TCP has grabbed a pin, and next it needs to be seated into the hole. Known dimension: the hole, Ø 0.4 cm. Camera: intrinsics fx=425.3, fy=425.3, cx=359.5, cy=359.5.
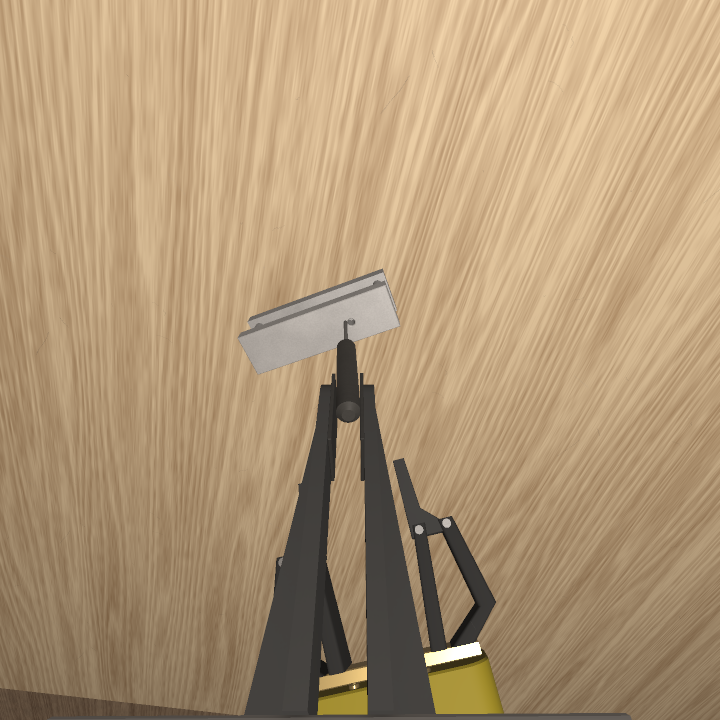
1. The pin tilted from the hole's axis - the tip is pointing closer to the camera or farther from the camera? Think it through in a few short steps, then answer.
If it were straight, the pin would be seen about 22° from end-on
It's seen about 20° from end-on
Its back end leans 22 - 20 = 2° closer to the camera, so its tip points farther from the camera
So: farther
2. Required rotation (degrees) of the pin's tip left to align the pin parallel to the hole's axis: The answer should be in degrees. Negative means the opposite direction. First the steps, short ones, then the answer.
Tip at [345, 320]
50 mm back along its center line: [346, 361]
If it were straight, that would be at [341, 364]
The difference has a component of 4.5 px right
At about 2.34 px/mm, that's 4.5 / 2.34 = 1.9 mm
Its back end leans asin(1.9 / 50) = 2° that way, so its tip points left
So: -2
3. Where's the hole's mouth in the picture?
[351, 322]
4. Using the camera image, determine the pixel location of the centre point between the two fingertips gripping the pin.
[348, 394]
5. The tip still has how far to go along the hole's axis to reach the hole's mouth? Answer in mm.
0.2 mm
